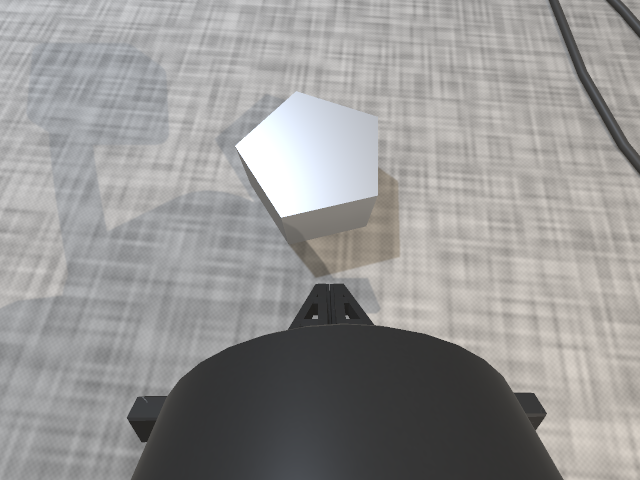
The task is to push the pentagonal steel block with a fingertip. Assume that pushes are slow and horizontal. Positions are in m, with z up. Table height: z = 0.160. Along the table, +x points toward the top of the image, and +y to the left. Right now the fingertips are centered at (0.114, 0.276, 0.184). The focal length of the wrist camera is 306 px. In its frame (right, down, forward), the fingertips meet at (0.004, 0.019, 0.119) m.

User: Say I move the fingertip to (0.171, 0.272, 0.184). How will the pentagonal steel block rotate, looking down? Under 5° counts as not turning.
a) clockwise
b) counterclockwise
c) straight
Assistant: b
